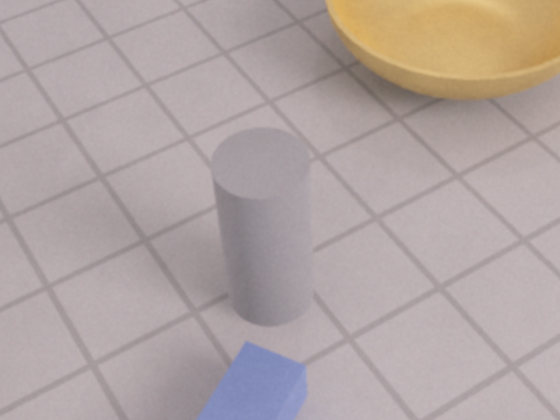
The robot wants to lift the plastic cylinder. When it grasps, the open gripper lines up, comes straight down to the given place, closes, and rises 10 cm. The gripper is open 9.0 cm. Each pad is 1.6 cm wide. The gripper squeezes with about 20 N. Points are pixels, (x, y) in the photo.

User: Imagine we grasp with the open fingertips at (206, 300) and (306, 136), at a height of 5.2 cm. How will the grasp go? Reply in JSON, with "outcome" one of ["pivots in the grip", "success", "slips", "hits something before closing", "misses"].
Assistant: {"outcome": "success"}
